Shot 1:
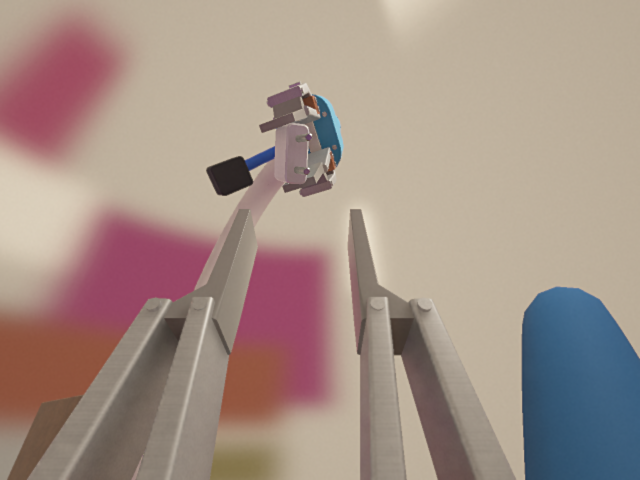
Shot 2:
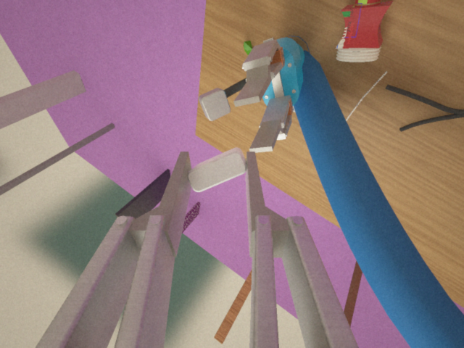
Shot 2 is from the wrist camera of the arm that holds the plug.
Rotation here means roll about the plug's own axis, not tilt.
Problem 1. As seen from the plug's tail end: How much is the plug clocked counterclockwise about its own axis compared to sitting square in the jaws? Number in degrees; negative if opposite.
24

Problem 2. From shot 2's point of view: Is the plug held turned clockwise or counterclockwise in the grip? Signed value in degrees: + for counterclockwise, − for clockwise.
24
